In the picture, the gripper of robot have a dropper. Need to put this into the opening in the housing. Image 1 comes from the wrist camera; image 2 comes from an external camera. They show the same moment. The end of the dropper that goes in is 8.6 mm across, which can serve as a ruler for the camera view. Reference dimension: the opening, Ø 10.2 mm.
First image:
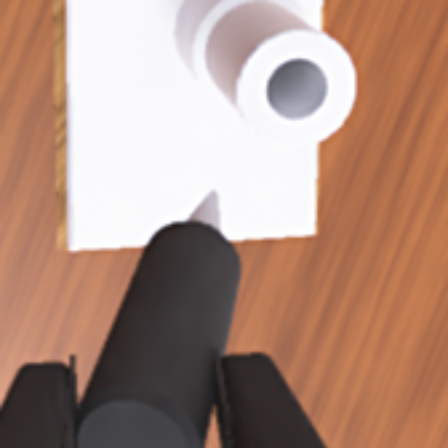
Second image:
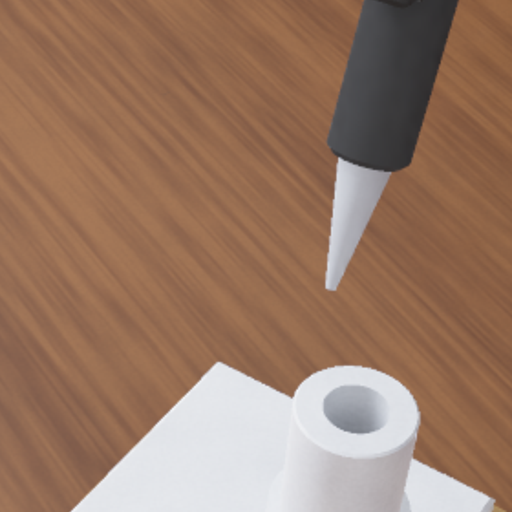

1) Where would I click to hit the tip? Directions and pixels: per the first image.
(213, 194)

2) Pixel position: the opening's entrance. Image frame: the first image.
(297, 89)

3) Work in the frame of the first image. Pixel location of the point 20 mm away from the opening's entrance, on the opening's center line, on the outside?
(343, 131)

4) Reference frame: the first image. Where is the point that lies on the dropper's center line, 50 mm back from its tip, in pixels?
(152, 392)

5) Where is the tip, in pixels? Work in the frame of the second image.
(330, 288)

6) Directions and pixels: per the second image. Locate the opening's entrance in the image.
(356, 408)

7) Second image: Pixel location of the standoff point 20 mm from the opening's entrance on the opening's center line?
(374, 309)

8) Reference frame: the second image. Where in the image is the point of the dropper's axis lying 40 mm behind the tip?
(400, 38)

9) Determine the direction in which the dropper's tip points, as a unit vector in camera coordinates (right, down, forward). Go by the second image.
[-0.22, 0.89, 0.41]

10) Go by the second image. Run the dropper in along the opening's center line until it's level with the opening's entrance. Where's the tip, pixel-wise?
(326, 318)

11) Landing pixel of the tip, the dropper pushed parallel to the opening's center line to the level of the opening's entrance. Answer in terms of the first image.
(203, 178)

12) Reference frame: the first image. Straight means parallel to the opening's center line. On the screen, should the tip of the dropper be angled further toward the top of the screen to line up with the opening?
No

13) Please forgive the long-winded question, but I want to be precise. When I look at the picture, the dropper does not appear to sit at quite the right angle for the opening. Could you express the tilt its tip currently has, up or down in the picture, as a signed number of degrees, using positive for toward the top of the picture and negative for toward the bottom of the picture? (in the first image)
+2°

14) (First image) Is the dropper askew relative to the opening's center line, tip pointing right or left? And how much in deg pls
Right, 21 degrees

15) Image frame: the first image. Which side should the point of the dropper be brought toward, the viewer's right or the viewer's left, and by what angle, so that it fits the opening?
The viewer's left, 21°

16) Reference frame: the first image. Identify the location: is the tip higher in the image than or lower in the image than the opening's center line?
Lower

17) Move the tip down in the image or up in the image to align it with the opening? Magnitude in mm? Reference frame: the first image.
Up, 13.9 mm

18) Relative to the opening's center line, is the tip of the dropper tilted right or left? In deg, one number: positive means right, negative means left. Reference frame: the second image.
-6

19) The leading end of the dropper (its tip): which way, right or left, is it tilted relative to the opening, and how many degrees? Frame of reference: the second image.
Left, 6°

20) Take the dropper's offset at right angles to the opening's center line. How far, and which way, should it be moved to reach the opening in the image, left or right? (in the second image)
6.8 mm right

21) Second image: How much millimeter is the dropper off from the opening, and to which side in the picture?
6.8 mm to the left
